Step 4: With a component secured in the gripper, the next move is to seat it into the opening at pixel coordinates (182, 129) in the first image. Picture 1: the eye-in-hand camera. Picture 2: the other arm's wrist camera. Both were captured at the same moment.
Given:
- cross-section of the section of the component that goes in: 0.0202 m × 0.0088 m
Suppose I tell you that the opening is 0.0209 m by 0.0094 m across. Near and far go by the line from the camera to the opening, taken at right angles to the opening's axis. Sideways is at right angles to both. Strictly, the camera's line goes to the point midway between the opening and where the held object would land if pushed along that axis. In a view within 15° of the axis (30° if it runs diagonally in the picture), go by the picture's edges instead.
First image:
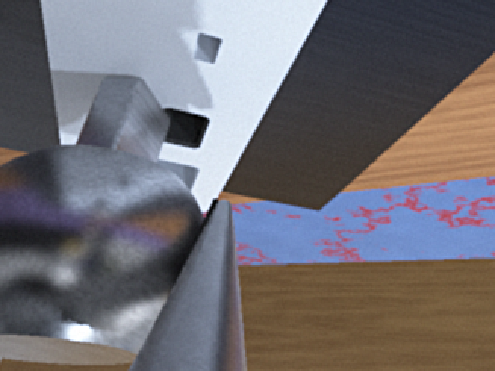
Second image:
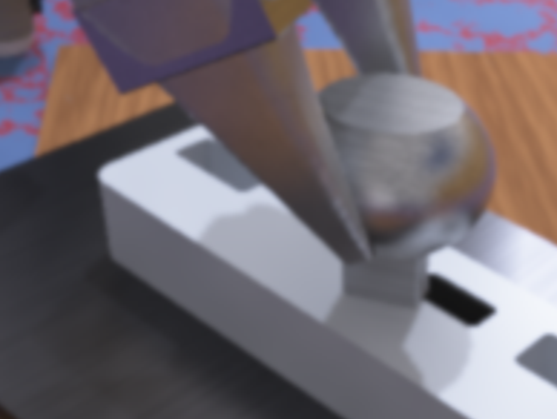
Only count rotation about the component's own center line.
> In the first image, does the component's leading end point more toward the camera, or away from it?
away
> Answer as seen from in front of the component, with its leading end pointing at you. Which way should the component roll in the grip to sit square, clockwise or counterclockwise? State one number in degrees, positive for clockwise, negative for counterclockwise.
0
